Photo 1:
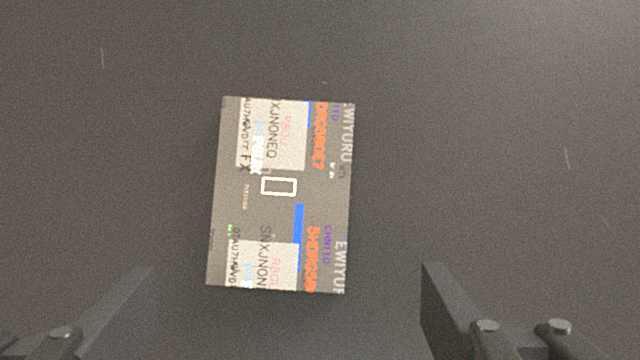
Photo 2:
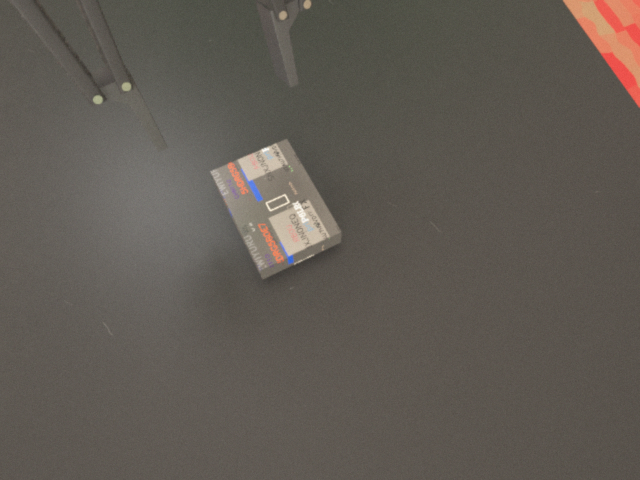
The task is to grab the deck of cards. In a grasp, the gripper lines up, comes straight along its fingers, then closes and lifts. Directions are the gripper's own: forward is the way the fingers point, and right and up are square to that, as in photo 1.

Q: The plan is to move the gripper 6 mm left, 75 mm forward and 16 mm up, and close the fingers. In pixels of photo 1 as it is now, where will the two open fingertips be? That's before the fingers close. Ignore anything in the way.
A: [193, 187] and [373, 185]

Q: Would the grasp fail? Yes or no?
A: No

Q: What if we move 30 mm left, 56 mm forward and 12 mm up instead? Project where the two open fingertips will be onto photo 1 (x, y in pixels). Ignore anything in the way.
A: [123, 209] and [319, 206]

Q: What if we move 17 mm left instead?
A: [99, 298] and [363, 294]

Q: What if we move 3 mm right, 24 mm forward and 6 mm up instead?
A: [186, 250] and [416, 246]

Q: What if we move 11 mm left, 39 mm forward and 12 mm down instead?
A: [163, 282] and [371, 279]

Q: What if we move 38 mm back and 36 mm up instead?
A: [84, 221] and [461, 215]

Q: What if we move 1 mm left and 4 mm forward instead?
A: [158, 292] and [416, 288]
